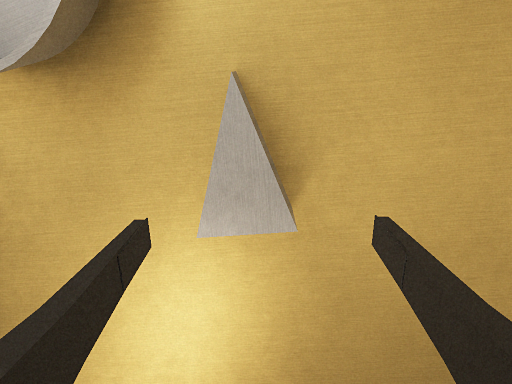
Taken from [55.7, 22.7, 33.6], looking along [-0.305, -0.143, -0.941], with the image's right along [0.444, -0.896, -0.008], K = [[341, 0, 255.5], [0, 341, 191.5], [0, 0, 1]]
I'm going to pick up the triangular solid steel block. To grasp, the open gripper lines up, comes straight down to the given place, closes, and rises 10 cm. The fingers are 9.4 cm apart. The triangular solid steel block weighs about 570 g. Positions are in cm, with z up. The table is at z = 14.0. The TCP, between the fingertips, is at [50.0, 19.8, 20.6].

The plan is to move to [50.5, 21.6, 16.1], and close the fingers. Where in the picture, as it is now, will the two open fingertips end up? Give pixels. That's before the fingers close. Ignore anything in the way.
[145, 172] and [322, 170]

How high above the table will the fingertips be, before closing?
2.1 cm

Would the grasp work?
Yes.

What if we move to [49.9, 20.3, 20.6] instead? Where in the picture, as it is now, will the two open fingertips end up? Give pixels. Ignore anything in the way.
[136, 228] and [360, 225]

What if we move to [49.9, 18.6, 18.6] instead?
[183, 225] and [379, 223]
